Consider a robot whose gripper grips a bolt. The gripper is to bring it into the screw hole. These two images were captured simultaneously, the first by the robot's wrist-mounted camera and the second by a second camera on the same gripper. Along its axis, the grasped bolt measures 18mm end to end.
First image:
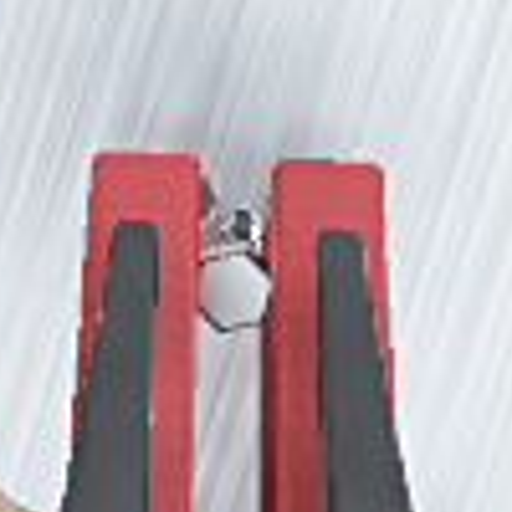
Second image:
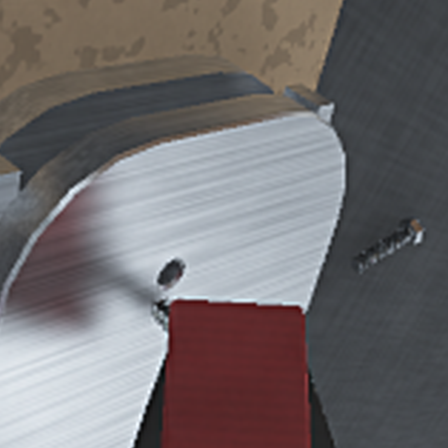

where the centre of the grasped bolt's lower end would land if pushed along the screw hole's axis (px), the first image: (245, 228)
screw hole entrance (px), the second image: (171, 274)
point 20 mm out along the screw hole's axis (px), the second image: (298, 372)
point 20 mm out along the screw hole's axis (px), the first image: (181, 211)
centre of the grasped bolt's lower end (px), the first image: (245, 229)
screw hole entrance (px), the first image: (189, 198)
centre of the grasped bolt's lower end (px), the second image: (160, 308)

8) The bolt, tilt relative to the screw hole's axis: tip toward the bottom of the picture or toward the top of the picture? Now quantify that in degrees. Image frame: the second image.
Unclear from this view: probably between 12 deg up and 18 deg down. A closer look or another angle would help.

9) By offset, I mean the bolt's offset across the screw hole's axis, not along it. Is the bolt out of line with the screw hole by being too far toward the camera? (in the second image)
No

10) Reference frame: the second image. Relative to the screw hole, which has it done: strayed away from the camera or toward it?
away
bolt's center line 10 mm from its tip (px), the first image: (238, 262)

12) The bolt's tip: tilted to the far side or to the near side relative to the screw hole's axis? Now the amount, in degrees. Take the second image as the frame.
Can't tell exactly from this view: somewhere between 3 deg to the near side and 28 deg to the far side. I'd look again from closer, or from another side.
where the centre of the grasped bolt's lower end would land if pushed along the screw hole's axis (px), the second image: (158, 306)
